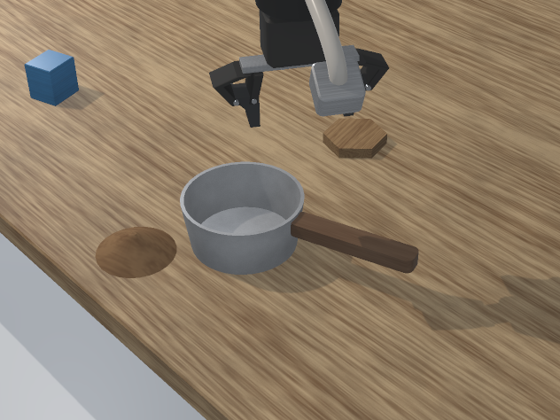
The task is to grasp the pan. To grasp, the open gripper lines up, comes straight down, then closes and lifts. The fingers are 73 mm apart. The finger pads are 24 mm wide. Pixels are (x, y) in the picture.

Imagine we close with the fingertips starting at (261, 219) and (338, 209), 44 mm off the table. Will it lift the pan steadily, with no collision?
No
